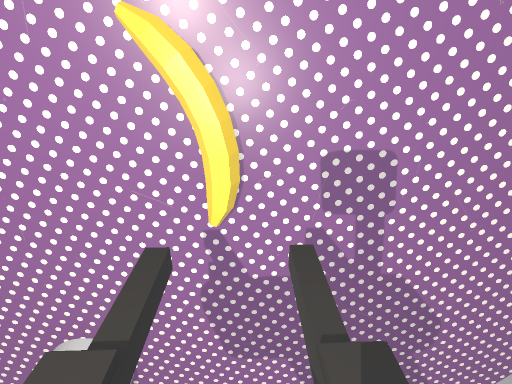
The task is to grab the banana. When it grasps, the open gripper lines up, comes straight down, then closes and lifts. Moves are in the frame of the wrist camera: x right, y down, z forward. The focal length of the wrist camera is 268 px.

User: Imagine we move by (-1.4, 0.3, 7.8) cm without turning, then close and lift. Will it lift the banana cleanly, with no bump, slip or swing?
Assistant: No.

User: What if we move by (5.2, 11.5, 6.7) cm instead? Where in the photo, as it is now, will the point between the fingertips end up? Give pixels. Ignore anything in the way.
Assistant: (302, 376)

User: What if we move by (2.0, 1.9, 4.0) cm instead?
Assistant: (264, 268)
